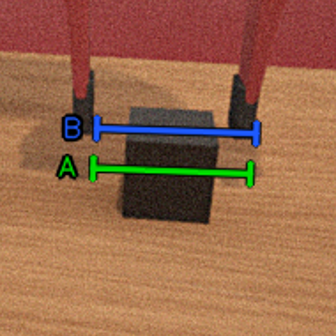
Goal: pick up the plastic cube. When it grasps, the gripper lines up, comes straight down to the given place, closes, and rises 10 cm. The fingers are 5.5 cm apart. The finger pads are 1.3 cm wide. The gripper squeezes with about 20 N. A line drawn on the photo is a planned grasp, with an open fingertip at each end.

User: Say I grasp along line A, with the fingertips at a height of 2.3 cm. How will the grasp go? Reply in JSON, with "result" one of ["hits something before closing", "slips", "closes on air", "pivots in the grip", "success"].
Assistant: {"result": "success"}
